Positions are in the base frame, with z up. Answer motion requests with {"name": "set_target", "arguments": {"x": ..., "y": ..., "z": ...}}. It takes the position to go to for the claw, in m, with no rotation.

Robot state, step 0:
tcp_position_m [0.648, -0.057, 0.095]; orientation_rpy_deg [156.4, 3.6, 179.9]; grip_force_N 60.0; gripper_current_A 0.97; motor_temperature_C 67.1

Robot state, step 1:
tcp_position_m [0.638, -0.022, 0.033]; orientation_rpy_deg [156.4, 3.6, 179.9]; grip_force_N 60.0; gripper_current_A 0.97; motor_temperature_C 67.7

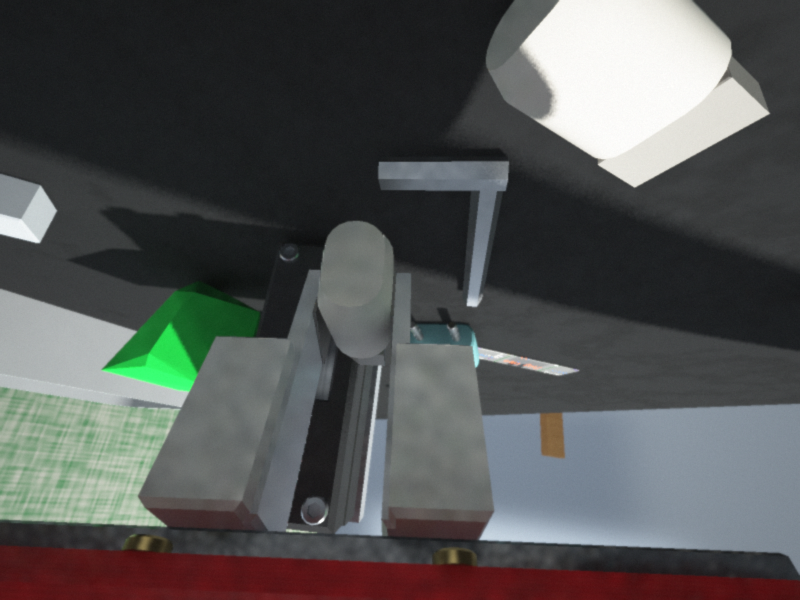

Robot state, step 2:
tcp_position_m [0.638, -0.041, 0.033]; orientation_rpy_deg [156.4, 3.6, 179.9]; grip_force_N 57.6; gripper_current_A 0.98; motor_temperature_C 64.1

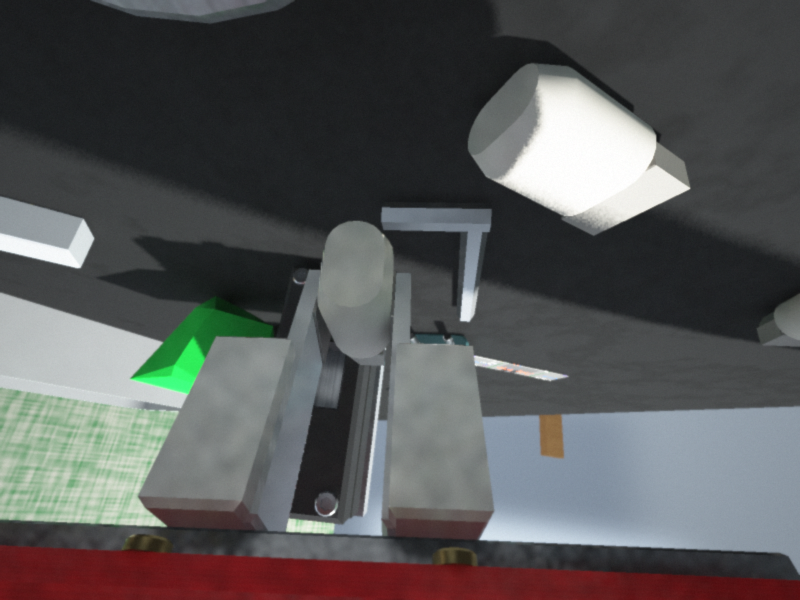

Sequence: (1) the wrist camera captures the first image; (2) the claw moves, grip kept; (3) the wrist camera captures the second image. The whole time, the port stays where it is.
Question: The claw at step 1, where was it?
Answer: [0.638, -0.022, 0.033]

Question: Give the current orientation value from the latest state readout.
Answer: [156.4, 3.6, 179.9]

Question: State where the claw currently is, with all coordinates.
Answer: [0.638, -0.041, 0.033]

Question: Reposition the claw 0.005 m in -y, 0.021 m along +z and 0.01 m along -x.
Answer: {"name": "set_target", "arguments": {"x": 0.628, "y": -0.046, "z": 0.054}}
